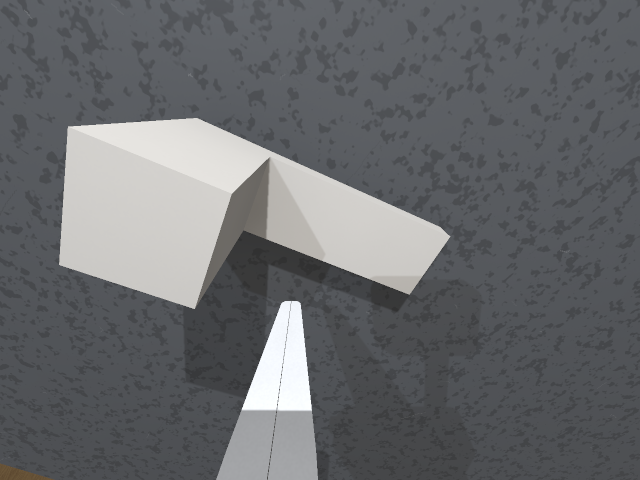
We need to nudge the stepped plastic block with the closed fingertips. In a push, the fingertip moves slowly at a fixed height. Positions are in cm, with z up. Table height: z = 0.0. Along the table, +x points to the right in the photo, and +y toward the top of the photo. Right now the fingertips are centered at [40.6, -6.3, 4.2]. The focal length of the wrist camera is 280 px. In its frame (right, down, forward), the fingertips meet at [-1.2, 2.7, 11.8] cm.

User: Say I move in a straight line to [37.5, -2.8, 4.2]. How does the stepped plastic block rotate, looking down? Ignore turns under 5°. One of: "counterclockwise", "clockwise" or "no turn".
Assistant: clockwise

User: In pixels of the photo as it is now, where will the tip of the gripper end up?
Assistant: [202, 227]
